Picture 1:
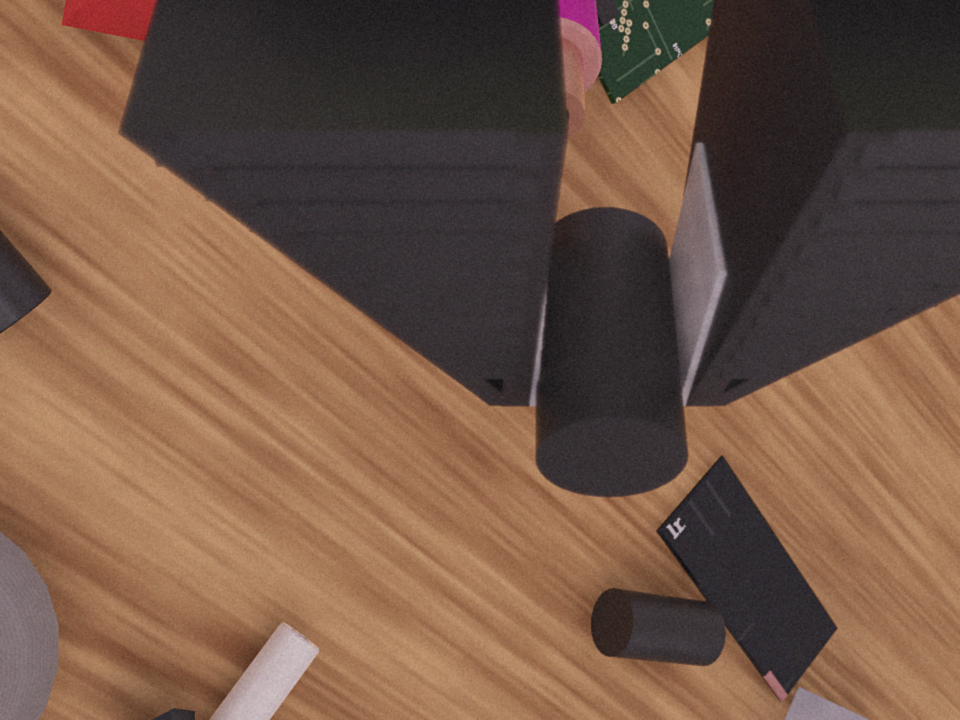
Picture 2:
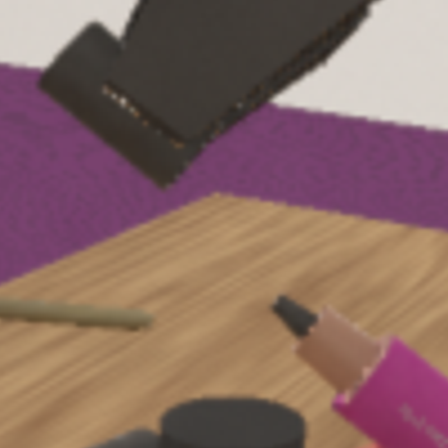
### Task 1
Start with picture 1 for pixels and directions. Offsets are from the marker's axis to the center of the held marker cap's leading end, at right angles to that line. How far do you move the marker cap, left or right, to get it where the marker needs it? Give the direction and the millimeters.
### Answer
5.2 mm left
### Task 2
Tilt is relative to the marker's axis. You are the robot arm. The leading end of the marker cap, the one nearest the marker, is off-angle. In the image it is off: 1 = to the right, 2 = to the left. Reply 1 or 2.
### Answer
1
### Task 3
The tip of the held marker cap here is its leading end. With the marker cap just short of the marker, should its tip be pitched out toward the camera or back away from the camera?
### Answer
Out toward the camera
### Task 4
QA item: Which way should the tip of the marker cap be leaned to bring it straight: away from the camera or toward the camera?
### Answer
The tip should be leaned 2° toward the camera.
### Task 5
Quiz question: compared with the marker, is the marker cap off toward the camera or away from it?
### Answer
Toward it
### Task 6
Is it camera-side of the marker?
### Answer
Yes.
